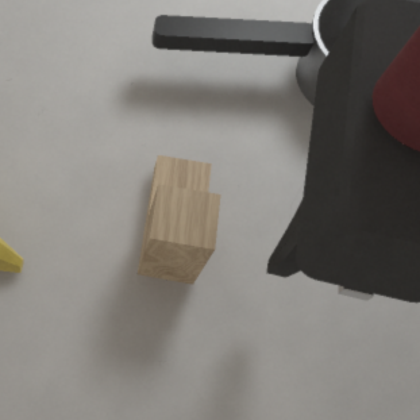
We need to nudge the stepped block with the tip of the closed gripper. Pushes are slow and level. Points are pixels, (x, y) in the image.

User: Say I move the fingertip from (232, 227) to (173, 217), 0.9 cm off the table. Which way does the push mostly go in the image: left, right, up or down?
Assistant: left

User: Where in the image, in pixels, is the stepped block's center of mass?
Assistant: (177, 224)

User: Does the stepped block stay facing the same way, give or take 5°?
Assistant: No
